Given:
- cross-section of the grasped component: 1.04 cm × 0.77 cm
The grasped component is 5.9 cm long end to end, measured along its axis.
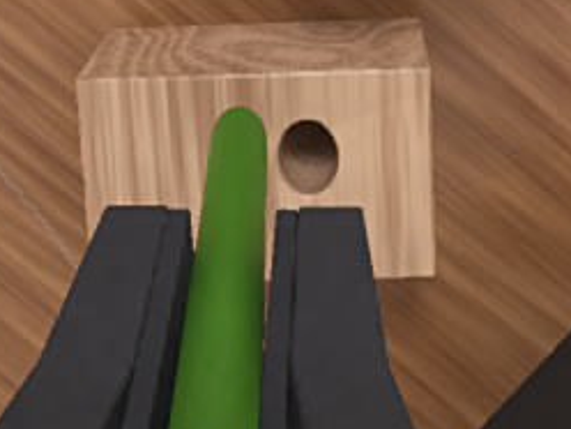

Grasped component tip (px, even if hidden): [239, 140]
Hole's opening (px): [308, 159]
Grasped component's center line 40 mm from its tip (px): [223, 338]
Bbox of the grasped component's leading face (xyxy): [216, 109, 262, 170]
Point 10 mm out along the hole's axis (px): [305, 196]
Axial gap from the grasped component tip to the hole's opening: 4.7 mm
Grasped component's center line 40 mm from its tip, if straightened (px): [192, 340]
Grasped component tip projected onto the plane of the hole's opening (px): [242, 124]
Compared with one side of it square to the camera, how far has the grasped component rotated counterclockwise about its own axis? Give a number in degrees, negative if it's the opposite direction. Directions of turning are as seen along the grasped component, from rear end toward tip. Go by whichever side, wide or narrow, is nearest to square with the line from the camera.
5
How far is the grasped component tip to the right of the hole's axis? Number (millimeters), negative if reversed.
-9.9
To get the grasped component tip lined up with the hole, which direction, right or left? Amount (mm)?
Right, 9.9 mm
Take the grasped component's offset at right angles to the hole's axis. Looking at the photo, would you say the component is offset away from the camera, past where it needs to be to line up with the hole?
No
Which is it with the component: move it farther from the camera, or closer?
Move it farther from the camera, 3.7 mm.
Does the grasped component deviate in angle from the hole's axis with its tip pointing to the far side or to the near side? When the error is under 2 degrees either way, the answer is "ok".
ok
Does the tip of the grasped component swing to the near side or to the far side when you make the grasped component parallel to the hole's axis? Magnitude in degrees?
Near side, 1 degree
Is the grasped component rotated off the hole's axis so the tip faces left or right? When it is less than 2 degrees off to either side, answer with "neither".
Left
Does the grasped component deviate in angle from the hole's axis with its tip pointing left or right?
Left
